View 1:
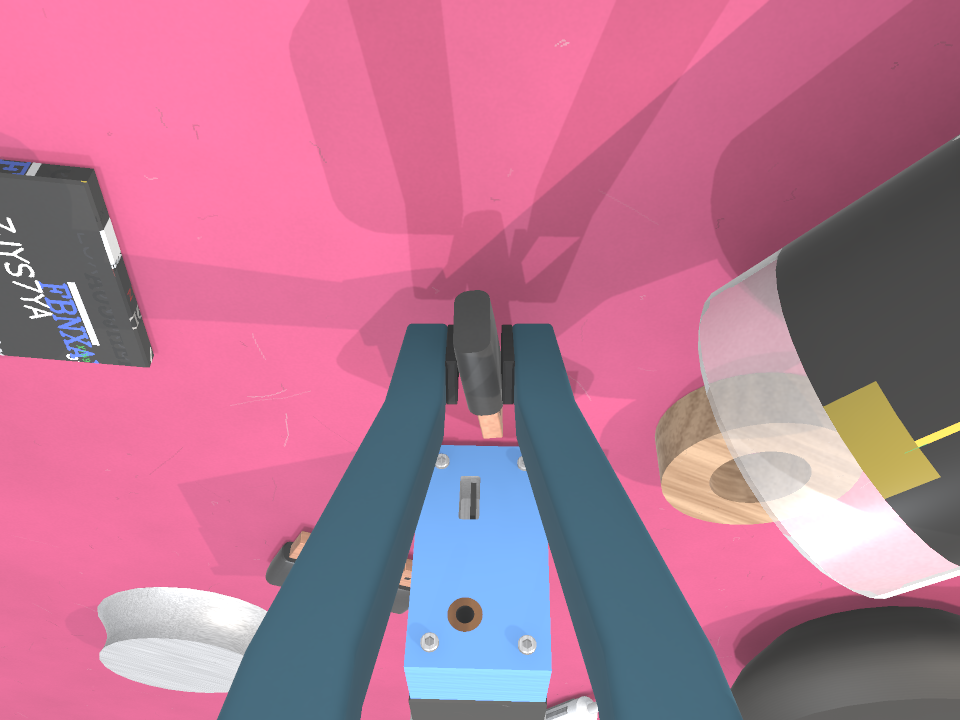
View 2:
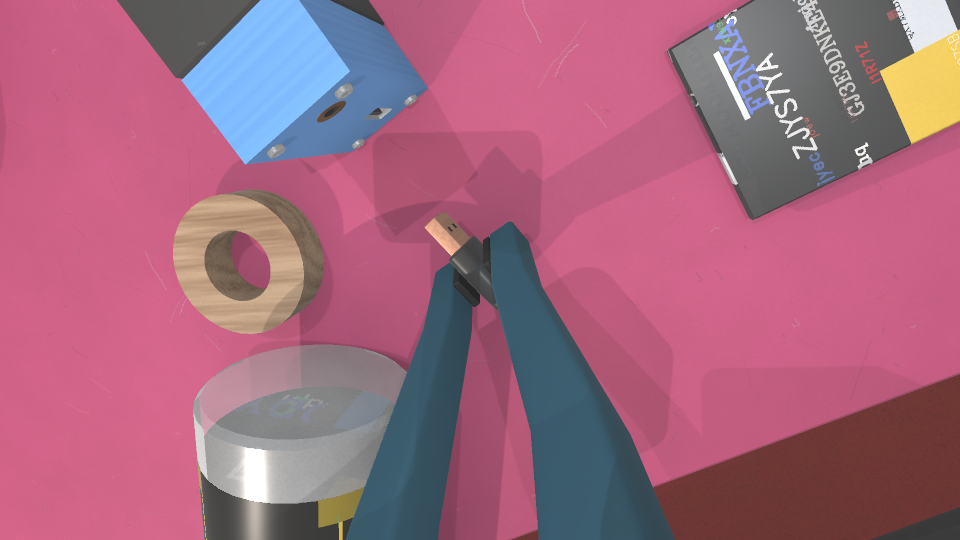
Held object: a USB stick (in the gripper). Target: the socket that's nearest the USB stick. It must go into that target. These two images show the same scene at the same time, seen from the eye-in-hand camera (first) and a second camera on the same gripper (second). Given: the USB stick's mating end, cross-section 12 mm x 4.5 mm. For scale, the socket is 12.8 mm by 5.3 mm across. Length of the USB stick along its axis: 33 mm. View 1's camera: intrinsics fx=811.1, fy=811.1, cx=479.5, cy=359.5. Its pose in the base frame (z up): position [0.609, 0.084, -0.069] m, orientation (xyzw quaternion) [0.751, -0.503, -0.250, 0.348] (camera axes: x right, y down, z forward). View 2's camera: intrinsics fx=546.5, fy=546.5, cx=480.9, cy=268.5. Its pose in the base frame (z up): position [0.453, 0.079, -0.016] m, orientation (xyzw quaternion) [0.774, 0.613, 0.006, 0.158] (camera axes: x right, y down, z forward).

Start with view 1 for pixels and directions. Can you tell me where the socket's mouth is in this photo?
(469, 497)
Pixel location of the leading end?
(492, 416)
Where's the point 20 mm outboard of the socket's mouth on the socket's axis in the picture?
(468, 455)
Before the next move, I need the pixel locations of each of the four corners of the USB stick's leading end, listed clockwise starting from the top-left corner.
(482, 396), (502, 394), (503, 437), (483, 439)
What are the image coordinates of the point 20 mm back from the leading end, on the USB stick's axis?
(480, 361)
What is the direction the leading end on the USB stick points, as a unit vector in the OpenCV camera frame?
[0.14, 0.63, 0.77]
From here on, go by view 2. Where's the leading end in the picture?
(434, 218)
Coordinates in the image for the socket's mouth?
(378, 113)
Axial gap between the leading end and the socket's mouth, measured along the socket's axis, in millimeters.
34.2 mm
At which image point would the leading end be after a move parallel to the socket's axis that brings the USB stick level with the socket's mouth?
(366, 125)
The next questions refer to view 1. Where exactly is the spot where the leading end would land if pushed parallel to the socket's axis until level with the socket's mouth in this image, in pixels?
(491, 492)
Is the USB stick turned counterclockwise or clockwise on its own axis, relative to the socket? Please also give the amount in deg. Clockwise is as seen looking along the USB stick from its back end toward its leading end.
1.5° counterclockwise
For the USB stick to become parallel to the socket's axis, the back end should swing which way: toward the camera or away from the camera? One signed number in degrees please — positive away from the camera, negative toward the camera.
0.0
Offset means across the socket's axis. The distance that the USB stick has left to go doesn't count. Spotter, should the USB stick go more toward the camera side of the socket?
Yes
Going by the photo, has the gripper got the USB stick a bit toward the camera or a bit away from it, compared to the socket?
A bit away from the camera, 1.3 mm.
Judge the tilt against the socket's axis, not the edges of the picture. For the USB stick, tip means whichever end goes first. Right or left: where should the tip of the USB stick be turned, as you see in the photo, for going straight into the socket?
left
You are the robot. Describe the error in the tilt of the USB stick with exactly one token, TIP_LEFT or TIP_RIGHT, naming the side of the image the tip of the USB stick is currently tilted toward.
TIP_RIGHT
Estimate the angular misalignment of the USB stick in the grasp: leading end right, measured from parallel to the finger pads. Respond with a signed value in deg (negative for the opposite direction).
7.9
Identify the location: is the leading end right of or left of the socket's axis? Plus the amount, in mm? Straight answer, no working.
5.6 mm right
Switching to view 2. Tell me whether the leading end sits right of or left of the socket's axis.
Left
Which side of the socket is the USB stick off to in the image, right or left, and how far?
Left, 4.9 mm
